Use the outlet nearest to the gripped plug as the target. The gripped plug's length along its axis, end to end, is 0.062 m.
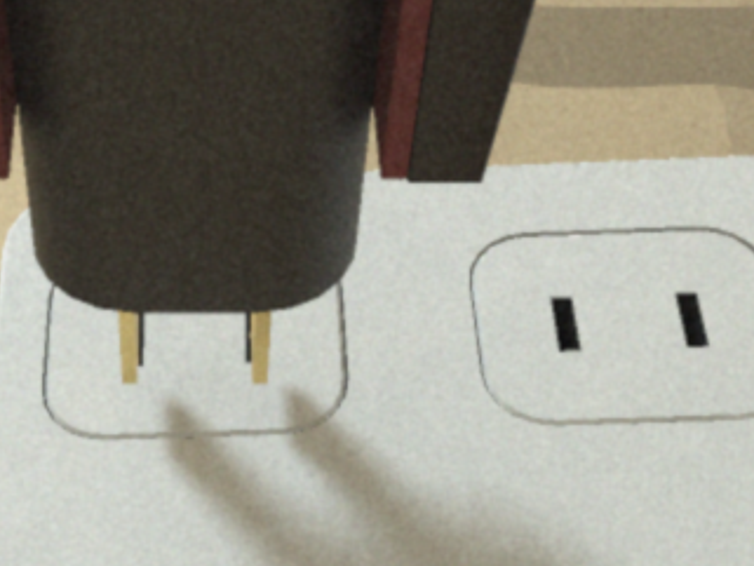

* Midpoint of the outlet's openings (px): [194, 336]
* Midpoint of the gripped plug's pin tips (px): [194, 361]
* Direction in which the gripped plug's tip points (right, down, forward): [0.00, 0.63, 0.78]
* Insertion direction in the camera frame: [0.06, 0.60, 0.80]
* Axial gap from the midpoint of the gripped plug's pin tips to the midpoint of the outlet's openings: 3.6 mm
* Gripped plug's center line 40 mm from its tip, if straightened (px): [163, 61]
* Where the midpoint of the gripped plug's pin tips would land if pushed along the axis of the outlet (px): [196, 383]
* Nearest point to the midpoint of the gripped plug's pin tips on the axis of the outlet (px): [192, 315]
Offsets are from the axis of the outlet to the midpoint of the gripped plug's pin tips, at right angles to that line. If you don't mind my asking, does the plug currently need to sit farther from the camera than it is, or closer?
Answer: farther
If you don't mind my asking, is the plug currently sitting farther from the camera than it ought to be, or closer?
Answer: closer
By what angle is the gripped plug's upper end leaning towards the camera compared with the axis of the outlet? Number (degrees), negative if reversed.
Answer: -2
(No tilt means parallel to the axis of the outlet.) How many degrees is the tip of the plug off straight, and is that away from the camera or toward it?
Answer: 2°, toward the camera
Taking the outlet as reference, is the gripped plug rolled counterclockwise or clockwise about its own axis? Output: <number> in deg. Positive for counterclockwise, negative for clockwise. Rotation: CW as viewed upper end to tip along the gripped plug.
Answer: 0
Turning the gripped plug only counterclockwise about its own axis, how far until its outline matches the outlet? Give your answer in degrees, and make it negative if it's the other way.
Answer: 0
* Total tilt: 4 degrees
